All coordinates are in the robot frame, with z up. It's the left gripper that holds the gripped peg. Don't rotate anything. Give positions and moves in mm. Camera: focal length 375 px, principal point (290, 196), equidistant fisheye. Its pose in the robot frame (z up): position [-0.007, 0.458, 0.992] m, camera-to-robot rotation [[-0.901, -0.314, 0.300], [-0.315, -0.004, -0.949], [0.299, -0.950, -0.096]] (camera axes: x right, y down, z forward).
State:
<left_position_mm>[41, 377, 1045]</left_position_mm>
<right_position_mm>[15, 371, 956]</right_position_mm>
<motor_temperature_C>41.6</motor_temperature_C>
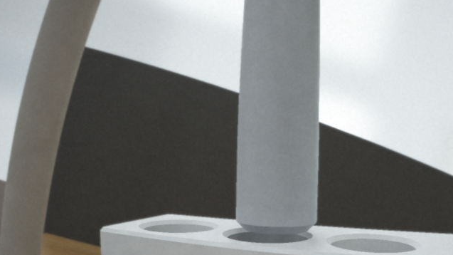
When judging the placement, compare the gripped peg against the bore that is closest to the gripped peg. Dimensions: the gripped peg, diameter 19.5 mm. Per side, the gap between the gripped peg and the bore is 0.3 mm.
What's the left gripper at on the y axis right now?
377
